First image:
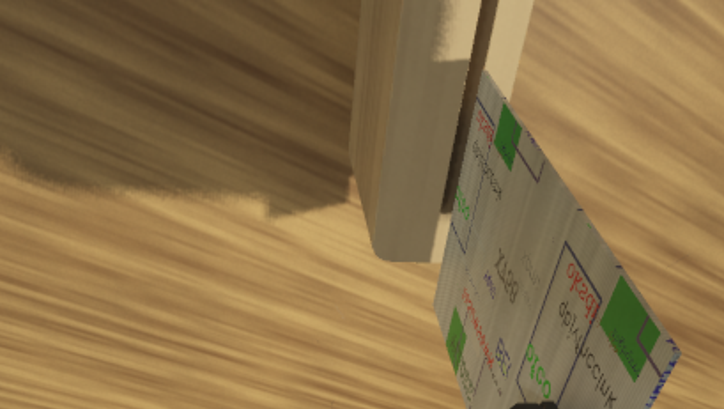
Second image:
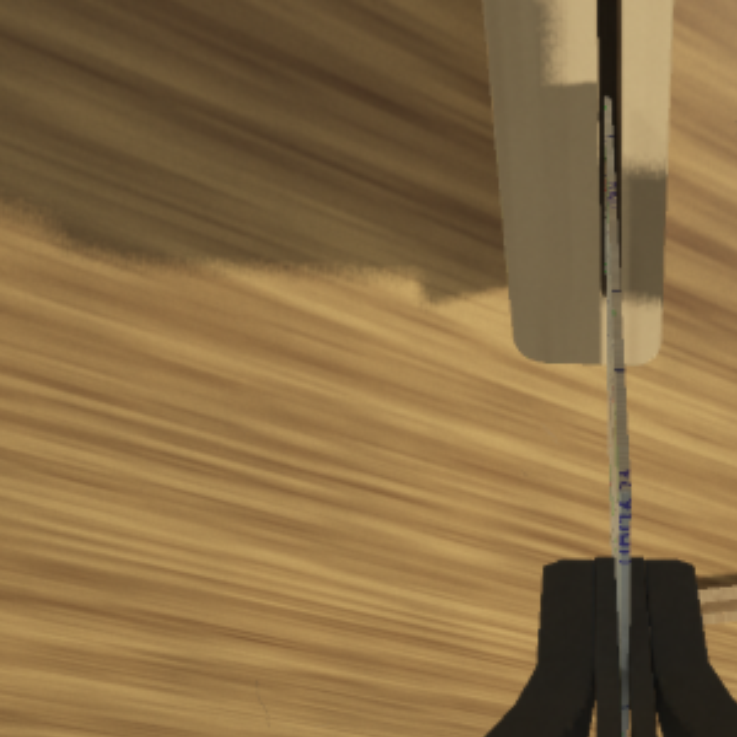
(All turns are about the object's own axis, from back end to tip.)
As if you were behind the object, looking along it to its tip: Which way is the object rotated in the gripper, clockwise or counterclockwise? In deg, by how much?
0.0°
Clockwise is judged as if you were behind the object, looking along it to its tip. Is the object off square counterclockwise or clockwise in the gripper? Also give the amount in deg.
0.0°
